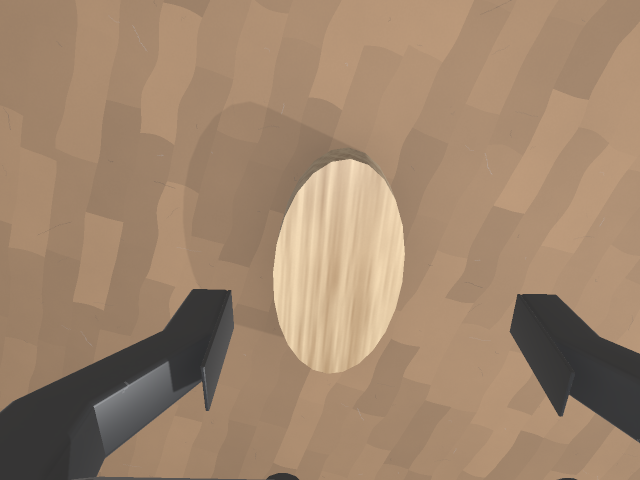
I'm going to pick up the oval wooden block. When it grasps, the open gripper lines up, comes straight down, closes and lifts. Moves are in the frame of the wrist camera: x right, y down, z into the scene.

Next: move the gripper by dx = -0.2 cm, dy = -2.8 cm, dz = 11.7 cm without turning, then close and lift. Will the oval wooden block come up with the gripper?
Yes.

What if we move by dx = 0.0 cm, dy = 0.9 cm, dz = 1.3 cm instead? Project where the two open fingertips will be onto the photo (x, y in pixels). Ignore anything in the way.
(241, 334) and (494, 338)

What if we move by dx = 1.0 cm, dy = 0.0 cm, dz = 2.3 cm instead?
(280, 298) and (516, 301)

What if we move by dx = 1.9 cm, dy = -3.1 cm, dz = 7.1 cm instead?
(312, 204) and (489, 206)
